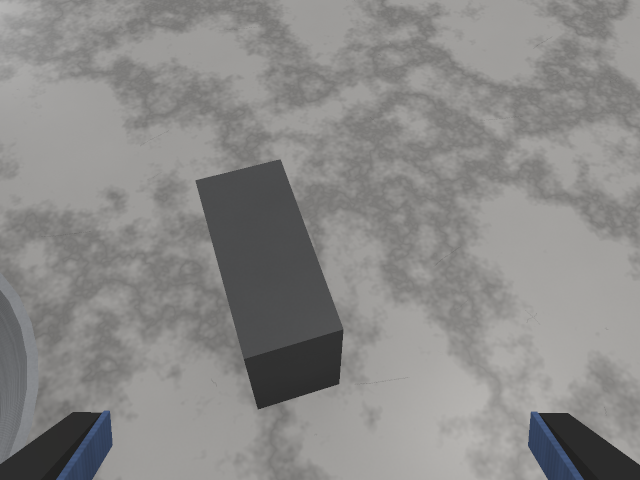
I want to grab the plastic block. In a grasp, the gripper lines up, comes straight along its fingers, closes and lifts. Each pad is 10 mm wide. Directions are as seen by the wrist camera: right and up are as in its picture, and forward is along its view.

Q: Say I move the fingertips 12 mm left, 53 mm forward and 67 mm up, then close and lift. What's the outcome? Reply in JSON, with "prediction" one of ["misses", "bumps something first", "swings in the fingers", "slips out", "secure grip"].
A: {"prediction": "misses"}

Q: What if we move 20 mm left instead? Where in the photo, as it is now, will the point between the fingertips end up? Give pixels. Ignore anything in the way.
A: [240, 428]

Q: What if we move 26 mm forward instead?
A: [320, 401]
